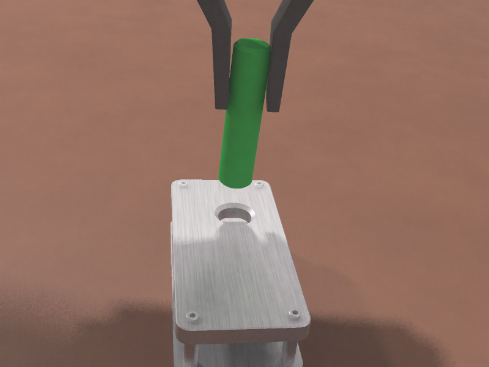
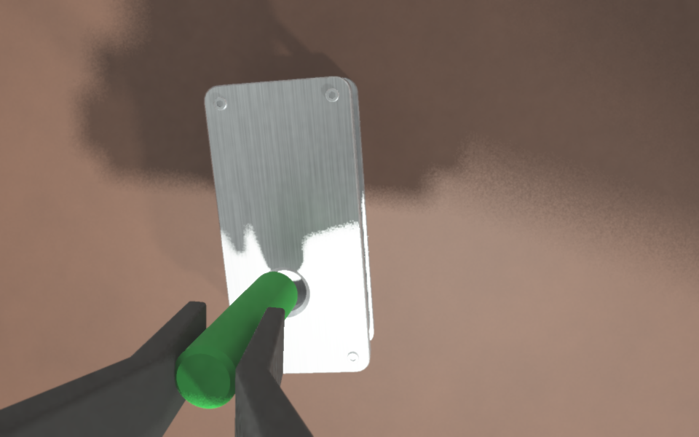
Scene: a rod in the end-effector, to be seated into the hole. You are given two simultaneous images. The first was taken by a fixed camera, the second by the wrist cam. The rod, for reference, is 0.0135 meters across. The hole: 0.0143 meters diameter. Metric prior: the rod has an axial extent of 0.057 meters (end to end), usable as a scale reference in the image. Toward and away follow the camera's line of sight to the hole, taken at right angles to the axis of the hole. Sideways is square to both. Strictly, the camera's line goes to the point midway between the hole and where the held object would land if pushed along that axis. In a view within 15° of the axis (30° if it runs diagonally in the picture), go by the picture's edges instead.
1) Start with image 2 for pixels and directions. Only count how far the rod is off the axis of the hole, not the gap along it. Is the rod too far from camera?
No
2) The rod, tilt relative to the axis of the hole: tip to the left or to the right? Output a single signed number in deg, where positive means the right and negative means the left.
3.0
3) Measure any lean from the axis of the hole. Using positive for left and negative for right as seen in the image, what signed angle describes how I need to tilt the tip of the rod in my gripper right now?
3.0°
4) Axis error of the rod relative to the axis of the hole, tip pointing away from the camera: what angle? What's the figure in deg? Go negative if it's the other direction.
0.4
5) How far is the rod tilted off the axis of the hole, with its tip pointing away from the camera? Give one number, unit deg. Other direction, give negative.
0.4
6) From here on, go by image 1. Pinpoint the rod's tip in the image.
(234, 181)
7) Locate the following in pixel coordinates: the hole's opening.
(235, 213)
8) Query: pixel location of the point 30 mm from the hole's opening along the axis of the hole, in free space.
(240, 151)
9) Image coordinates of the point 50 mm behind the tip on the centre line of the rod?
(250, 61)
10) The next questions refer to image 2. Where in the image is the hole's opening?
(284, 292)
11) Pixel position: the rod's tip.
(275, 292)
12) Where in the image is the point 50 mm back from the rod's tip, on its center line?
(215, 365)
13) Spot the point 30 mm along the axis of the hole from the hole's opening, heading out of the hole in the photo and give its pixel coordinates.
(262, 329)
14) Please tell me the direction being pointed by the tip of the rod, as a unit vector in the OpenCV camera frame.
[0.13, -0.18, 0.97]
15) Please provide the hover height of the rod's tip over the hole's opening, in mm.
20.3 mm
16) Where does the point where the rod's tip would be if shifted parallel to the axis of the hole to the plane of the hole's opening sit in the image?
(289, 271)
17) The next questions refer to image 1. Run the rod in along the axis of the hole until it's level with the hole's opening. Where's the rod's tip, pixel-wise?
(231, 223)
